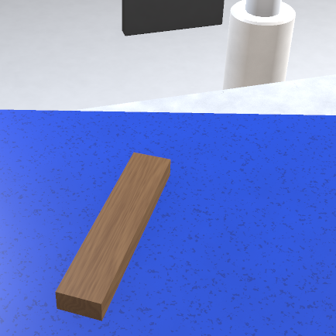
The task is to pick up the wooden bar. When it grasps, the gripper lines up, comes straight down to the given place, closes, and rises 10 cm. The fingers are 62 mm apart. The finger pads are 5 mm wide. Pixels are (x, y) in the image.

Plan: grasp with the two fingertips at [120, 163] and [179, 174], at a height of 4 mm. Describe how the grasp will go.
It's held firmly, and lifts cleanly.
